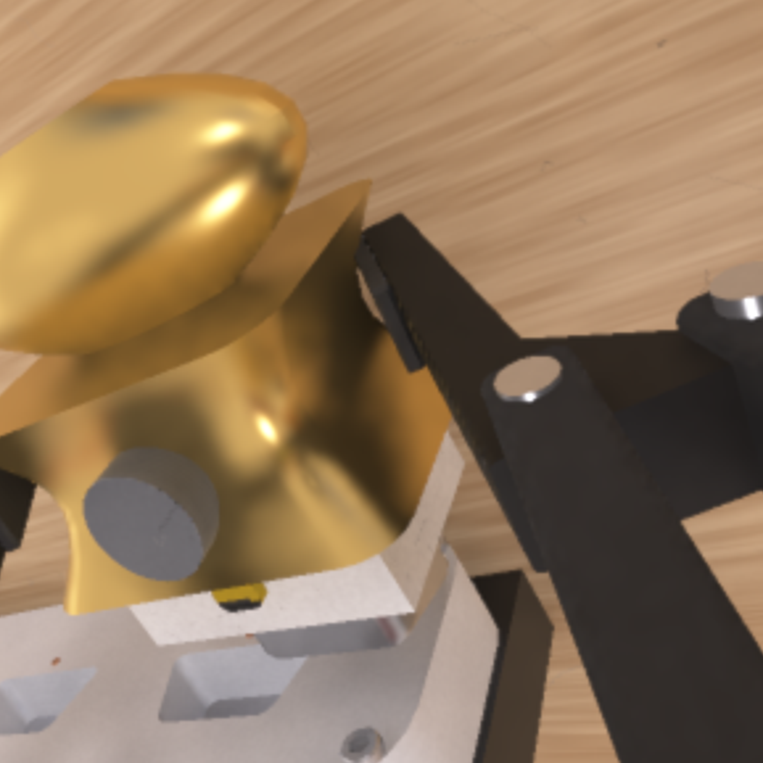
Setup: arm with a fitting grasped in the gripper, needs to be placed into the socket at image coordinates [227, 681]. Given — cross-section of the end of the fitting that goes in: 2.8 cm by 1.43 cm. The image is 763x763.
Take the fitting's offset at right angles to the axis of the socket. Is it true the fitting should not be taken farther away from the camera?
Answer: No
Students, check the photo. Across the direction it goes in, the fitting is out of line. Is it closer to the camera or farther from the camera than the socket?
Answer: Closer
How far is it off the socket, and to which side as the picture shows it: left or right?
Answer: 19.5 mm to the right
